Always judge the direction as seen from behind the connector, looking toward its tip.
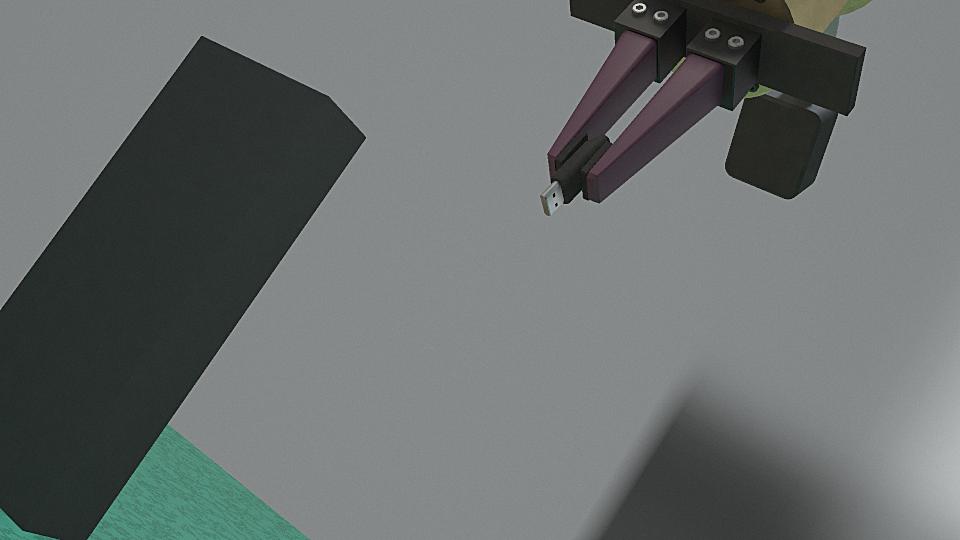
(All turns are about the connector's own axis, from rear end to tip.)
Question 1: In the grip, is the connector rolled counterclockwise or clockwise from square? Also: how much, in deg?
9 degrees clockwise
